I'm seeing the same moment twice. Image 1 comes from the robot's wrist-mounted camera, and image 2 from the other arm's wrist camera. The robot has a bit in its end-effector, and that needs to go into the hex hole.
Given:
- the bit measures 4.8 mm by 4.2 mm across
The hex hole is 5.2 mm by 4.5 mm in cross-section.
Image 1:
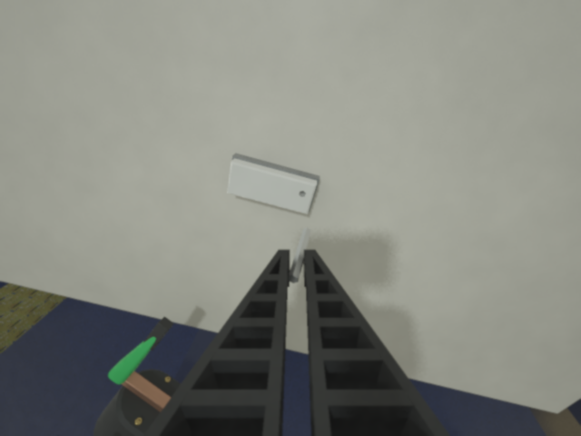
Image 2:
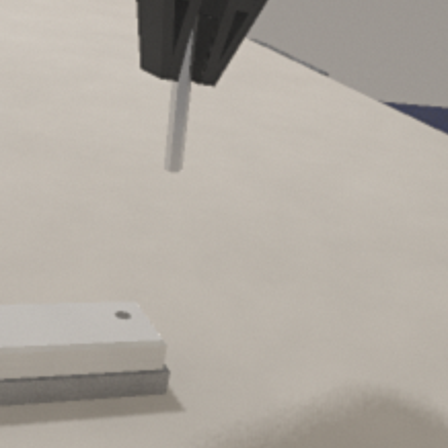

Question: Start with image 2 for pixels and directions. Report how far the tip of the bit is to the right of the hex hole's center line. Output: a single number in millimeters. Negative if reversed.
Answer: 6.4

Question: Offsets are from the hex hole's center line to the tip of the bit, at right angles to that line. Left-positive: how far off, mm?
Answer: -6.4 mm

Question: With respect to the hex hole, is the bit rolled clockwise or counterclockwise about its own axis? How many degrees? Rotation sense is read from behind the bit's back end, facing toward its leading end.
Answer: Unclear from this view: somewhere between 1 degree counterclockwise and 38 degrees counterclockwise. A closer look or another angle would help.

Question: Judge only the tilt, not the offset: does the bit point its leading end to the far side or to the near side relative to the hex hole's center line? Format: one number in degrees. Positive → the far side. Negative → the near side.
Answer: 2

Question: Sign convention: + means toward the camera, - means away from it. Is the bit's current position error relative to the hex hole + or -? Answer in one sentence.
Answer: The error is -.

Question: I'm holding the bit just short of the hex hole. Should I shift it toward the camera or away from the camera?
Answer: I should shift it toward the camera.
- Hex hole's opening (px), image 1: (302, 193)
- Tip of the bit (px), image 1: (307, 231)
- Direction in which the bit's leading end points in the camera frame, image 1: [0.18, -0.43, 0.88]
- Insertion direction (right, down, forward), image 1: [0.09, -0.46, 0.88]
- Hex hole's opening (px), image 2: (122, 315)
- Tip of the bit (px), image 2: (173, 170)
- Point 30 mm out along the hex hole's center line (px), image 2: (140, 215)
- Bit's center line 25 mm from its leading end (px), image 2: (182, 71)
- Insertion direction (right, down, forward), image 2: [-0.17, 0.87, 0.46]
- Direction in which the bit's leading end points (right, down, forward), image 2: [-0.08, 0.86, 0.50]
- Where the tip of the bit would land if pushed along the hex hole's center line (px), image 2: (145, 317)
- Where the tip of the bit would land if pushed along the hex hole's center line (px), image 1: (310, 198)

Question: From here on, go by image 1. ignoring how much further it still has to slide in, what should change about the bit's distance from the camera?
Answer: make it closer

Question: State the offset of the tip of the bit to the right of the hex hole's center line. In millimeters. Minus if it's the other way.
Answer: 6.0

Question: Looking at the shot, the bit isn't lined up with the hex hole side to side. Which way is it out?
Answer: Right
